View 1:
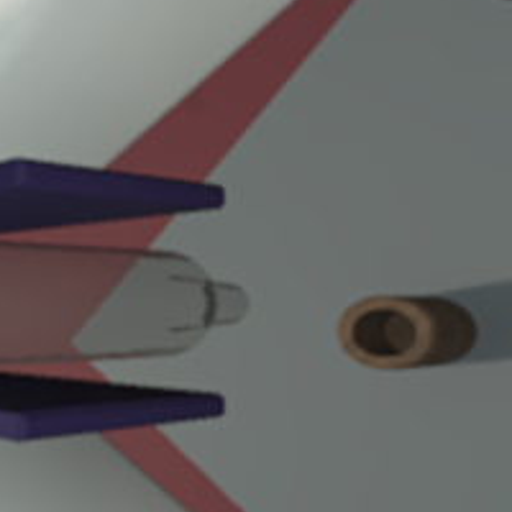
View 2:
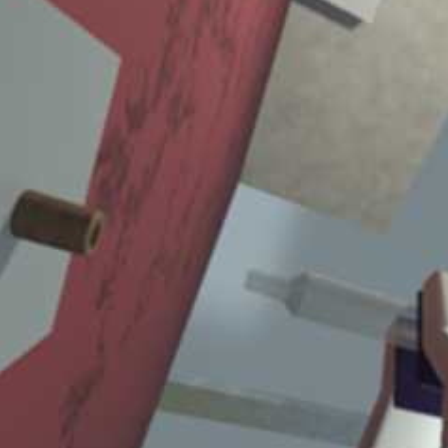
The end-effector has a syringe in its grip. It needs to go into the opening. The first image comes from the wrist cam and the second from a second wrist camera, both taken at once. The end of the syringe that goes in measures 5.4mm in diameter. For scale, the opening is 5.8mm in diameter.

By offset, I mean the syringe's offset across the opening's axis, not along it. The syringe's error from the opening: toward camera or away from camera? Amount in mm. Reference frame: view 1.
Away from camera, 3 mm.
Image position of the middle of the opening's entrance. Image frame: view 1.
(383, 332)
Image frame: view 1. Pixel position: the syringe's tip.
(225, 303)
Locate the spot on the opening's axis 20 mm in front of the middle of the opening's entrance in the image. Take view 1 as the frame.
(295, 335)
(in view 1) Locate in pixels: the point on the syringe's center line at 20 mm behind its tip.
(102, 303)
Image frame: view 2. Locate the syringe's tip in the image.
(246, 278)
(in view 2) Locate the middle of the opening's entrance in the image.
(95, 234)
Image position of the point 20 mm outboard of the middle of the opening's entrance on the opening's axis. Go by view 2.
(209, 268)
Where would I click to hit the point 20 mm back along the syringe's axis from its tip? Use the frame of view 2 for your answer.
(336, 304)
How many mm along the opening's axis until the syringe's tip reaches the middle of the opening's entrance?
27 mm
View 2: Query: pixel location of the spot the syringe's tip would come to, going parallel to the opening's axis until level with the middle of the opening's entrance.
(101, 235)
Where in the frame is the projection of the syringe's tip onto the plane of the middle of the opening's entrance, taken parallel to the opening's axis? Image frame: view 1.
(352, 304)
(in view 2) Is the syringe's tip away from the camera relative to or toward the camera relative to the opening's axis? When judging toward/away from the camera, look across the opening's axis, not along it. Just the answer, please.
Away
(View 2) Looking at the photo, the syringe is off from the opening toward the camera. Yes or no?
No
